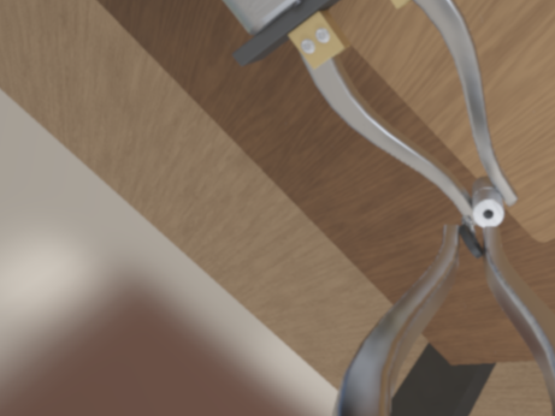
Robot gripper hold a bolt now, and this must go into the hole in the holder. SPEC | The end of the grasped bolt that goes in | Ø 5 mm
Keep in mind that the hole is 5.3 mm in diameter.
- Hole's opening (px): (488, 214)
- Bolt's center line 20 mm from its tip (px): (470, 237)
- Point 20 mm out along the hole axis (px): (490, 234)
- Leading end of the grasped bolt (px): (466, 219)
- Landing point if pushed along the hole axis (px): (466, 214)
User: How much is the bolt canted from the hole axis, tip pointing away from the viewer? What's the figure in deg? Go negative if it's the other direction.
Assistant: 4
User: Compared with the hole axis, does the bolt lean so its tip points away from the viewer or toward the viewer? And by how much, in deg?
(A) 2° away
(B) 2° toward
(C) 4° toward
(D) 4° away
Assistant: D
